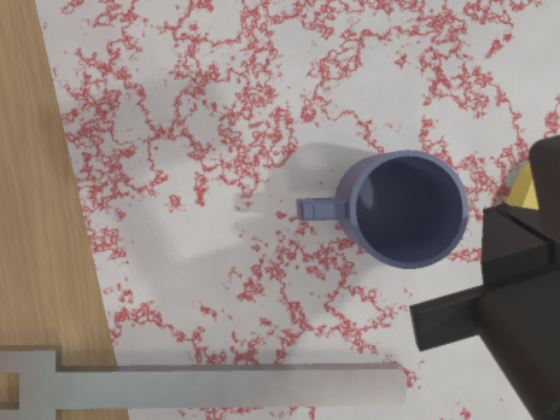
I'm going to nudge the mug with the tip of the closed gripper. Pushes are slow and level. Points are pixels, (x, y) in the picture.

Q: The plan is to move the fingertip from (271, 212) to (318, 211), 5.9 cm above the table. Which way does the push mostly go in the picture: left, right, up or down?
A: right

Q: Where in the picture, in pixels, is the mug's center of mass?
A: (383, 206)

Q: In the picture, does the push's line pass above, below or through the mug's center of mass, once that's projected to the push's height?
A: Through it

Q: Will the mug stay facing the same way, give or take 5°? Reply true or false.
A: true
